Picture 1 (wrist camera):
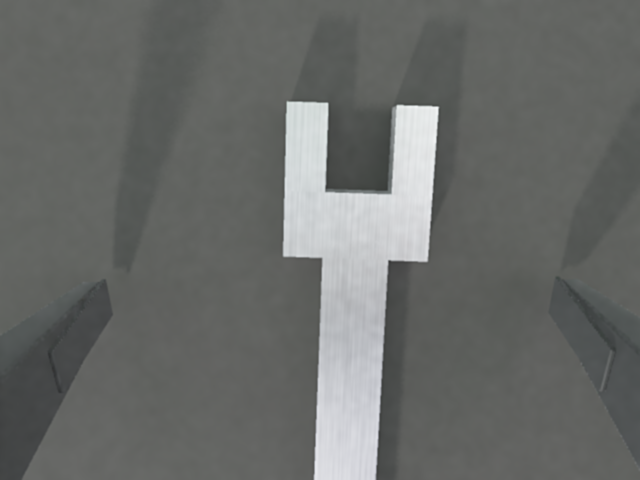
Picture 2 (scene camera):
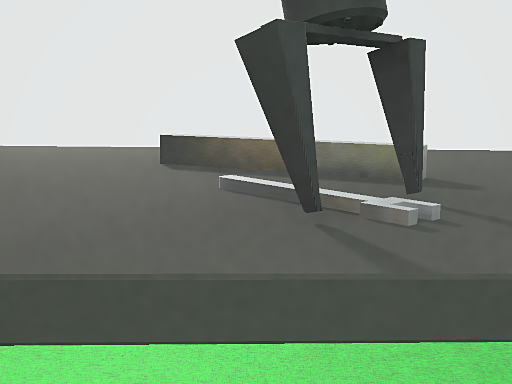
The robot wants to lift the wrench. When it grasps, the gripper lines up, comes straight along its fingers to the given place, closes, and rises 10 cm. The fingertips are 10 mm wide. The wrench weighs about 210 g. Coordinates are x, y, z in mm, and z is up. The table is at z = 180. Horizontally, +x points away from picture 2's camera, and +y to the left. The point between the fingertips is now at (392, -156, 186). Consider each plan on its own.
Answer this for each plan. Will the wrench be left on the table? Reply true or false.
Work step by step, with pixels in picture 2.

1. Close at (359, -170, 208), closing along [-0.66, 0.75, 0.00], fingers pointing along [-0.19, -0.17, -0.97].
Open fingertips: (344, 180) and (454, 167)
Their height above the table: 28 mm
Way in: clear.
Between the pads: nothing. They close 18 mm short of it.
Answer: true

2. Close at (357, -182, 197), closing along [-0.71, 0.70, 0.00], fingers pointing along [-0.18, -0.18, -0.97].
Open fingertips: (374, 203) and (468, 185)
Their height above the table: 17 mm
Way in: clear.
Between the pads: nothing. They close 7 mm short of it.
Answer: true
